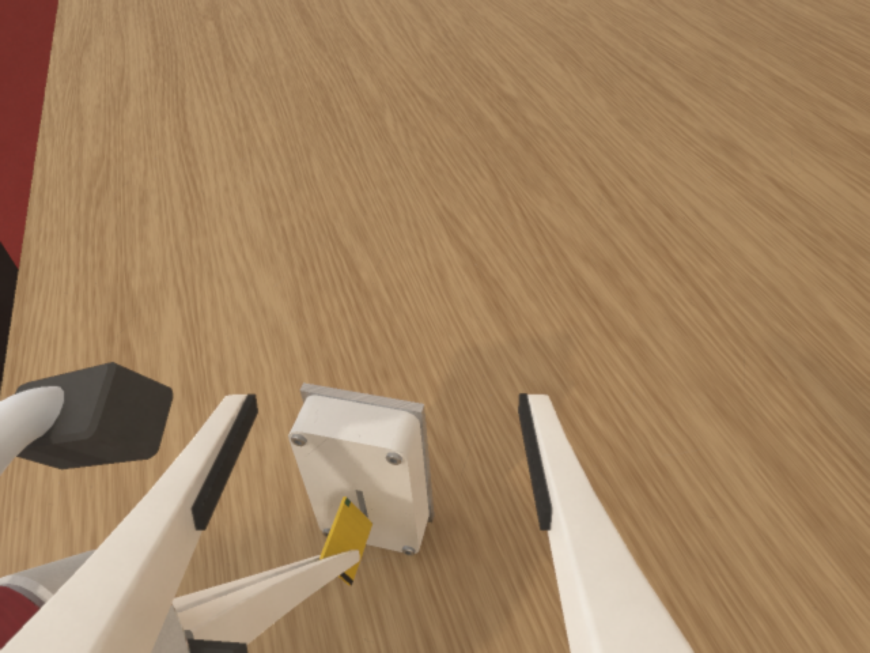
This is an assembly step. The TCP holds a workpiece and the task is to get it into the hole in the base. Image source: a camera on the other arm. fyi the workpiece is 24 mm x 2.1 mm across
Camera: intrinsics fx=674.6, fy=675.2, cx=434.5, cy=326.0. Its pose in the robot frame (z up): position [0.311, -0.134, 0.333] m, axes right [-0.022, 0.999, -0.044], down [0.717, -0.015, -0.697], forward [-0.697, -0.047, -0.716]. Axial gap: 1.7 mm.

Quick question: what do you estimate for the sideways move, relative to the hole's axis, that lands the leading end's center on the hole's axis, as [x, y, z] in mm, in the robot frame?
[0.4, 1.8, 3.6]

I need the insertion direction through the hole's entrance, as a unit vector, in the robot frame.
[-0.97, 0.22, 0.00]

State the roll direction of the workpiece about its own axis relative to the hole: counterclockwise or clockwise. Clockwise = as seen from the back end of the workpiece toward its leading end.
counterclockwise

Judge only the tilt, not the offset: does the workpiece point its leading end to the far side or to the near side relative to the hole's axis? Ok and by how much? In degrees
0°

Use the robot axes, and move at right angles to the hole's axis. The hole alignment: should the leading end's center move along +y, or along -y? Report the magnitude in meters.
0.0018 m +y

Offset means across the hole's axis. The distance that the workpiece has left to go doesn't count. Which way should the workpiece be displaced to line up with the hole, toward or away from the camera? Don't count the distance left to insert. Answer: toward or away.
toward
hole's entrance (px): (362, 504)
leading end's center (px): (358, 510)
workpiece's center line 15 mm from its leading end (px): (348, 538)
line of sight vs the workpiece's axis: 64°
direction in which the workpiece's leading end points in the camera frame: [0.25, -0.70, 0.67]
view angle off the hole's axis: 64°
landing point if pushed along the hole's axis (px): (359, 507)
